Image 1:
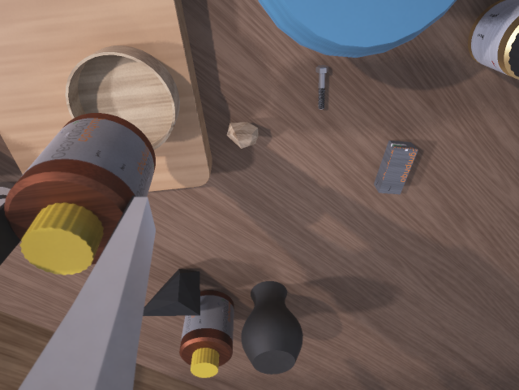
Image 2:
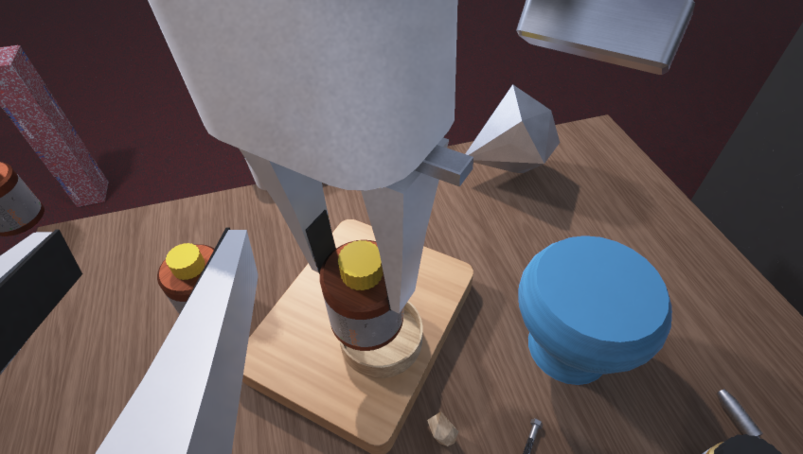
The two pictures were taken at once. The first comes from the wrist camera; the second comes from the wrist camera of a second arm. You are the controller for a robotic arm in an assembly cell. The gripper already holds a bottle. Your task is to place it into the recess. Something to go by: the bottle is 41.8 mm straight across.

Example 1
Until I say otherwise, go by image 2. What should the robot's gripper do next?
Swing the bottle's back end 4 deg farther from the camera, pivoting on its leading end. Move the bottle 7 mm right and 9 mm farther from the camera. Then push it straight in.
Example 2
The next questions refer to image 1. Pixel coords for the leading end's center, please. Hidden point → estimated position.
x=109, y=154
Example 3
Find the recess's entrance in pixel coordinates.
x=121, y=108
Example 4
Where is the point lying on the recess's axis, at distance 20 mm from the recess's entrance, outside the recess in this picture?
x=108, y=123
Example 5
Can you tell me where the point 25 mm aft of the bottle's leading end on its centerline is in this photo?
x=92, y=186
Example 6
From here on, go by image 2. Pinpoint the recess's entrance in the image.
x=380, y=327
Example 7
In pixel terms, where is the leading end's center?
x=367, y=317
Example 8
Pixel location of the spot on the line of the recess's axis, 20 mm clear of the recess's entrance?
x=378, y=310
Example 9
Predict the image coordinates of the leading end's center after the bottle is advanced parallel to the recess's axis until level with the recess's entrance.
x=370, y=341
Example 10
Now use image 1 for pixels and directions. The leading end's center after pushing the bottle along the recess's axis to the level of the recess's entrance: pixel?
x=126, y=129
